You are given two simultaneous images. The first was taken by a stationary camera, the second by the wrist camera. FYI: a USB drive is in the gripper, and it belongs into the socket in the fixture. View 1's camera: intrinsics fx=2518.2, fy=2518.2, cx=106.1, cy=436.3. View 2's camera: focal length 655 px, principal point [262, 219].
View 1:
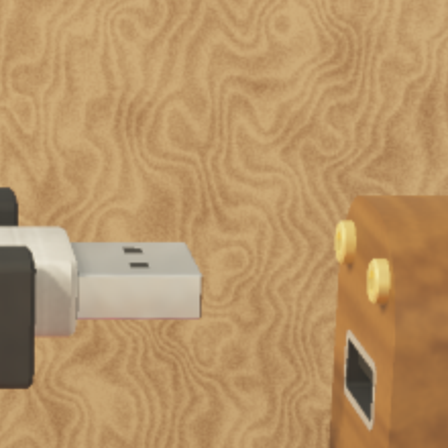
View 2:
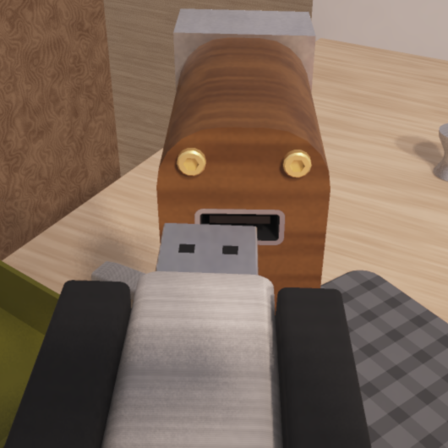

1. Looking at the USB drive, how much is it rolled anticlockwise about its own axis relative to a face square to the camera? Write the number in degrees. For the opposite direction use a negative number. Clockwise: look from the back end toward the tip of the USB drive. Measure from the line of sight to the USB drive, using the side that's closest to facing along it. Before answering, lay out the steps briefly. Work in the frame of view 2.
Across its tip, its midline runs from [164, 236] to [256, 239]
Square to the camera, that would run from [164, 234] to [255, 241]
So it's rolled about 3° anticlockwise
Answer: 3
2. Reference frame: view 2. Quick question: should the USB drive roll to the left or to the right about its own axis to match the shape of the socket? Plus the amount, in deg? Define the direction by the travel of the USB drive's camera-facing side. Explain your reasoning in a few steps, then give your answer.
Across its tip, its midline runs from [164, 236] to [256, 239]
Matched to the socket, that would run from [164, 237] to [256, 238]
So it's rolled about 2° to the right
Answer: left, 2°
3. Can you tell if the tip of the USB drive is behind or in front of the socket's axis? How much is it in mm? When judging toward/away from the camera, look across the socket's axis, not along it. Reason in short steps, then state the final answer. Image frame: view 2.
View 2: tip at [210, 237], socket at [239, 227]
View 1: tip at [193, 280], socket at [359, 379]
Let g be the gap along the axis, d the offset away from view 2's camera, and s the offset to the right in view 2
s ≈ -4.2 mm
In view 2 it looks 1.4 mm out along the axis: 0.55 g + 0.83 d + 0.03 s = 1.4
In view 1 it looks 15.9 mm out along the axis: 0.98 g + 0.06 d - 0.2 s = 15.9
Solving: g = 15.9 mm, d = -8.7 mm
Answer: in front, 8.7 mm
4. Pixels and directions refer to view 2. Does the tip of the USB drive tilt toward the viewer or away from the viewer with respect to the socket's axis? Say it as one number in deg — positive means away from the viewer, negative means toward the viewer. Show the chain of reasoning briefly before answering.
If it were straight, the USB drive would be seen about 35° from end-on
It's seen about 35° from end-on
Its back end leans 35 - 35 = 0°
Answer: 0
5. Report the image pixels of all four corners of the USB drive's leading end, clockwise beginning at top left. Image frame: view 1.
[186, 241], [203, 274], [201, 320], [184, 285]
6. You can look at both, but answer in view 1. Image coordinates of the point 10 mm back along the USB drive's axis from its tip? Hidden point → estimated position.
[90, 280]
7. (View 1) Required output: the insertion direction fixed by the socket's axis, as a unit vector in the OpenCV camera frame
[0.99, -0.01, 0.11]
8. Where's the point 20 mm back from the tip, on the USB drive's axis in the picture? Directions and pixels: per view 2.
[202, 345]
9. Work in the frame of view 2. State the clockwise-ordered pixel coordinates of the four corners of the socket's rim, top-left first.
[199, 213], [280, 214], [278, 240], [200, 239]
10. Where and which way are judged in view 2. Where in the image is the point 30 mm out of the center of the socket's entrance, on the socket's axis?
[238, 365]
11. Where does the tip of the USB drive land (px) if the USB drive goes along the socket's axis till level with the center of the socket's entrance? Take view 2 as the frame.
[214, 178]
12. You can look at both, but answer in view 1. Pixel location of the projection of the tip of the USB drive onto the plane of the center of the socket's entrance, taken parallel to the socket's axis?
[356, 280]
